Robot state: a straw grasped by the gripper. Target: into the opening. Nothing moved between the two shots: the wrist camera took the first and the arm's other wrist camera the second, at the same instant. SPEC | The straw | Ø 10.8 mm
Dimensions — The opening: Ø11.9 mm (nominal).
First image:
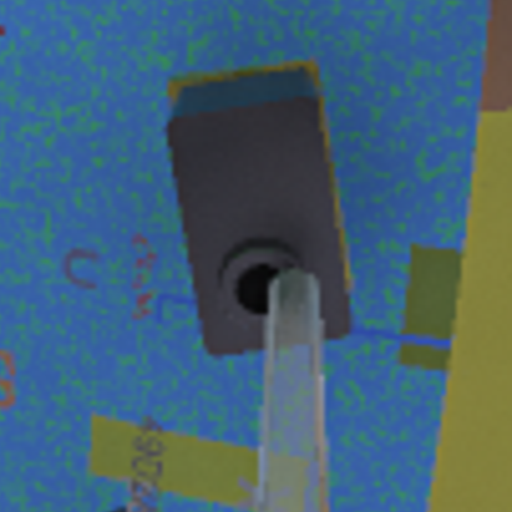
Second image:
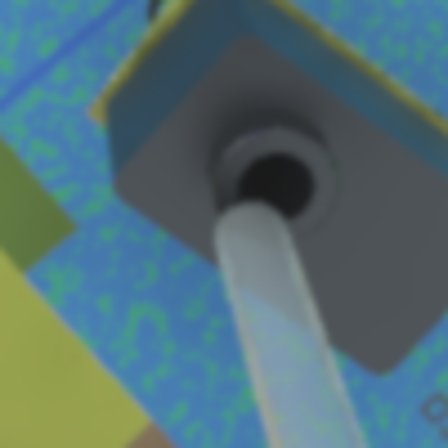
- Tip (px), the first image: [294, 292]
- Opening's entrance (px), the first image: [261, 289]
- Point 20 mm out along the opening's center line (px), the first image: [261, 323]
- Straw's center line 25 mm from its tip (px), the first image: [293, 336]
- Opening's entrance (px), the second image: [276, 188]
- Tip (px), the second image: [250, 236]
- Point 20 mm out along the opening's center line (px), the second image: [293, 244]
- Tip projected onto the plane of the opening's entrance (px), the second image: [246, 221]
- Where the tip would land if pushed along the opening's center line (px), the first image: [293, 284]

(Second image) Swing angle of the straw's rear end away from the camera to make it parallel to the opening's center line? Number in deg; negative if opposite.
1

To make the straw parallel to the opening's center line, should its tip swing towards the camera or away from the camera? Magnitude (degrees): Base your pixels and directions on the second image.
1° towards

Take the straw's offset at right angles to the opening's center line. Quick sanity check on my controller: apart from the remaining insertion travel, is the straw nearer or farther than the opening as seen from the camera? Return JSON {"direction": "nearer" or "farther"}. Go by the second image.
{"direction": "farther"}

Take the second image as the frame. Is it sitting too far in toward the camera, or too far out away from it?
Too far out away from it

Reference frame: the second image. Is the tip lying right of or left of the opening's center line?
Left

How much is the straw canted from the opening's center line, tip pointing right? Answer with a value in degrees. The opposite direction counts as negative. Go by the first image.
1
